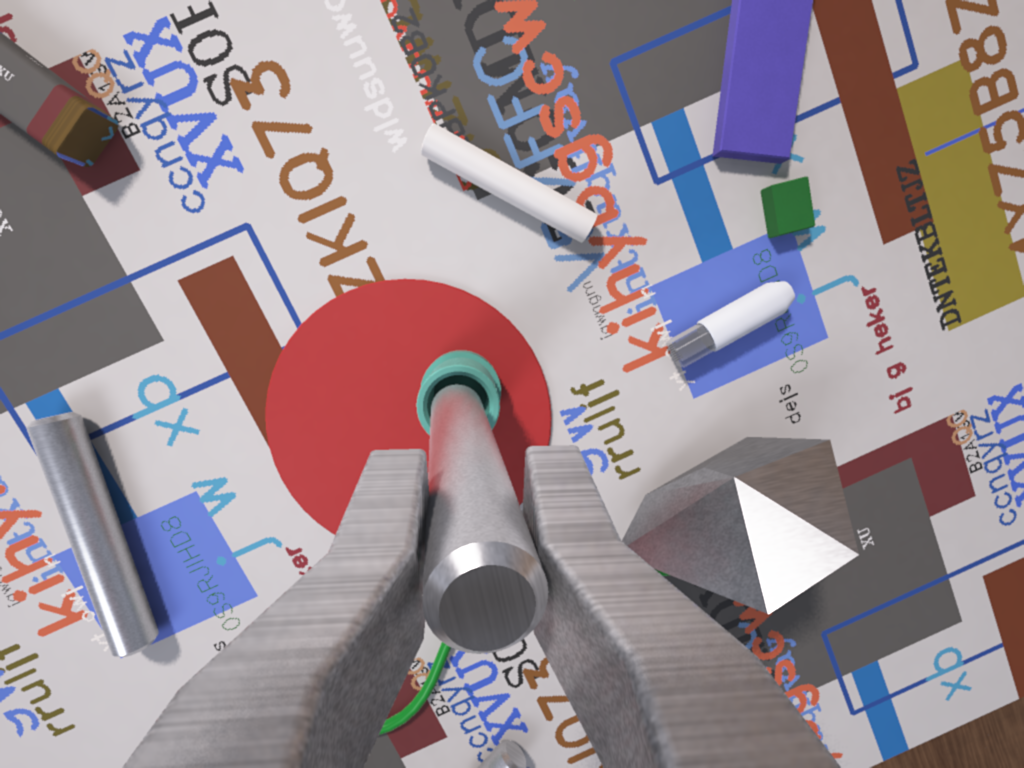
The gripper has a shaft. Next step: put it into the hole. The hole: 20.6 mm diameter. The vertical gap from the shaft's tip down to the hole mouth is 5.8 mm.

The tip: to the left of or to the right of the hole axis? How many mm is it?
0 mm
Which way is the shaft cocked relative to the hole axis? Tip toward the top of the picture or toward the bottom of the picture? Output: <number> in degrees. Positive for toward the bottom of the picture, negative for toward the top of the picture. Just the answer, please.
-4
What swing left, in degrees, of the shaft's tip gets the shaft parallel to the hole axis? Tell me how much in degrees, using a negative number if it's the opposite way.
-4
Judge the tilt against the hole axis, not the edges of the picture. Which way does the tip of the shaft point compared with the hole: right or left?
Left
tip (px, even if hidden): (456, 408)
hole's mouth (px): (458, 406)
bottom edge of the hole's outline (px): (458, 437)
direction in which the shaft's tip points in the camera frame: [-0.14, -0.21, 0.97]
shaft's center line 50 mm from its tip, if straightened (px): (448, 450)
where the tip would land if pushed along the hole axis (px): (457, 404)
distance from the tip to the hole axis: 1 mm
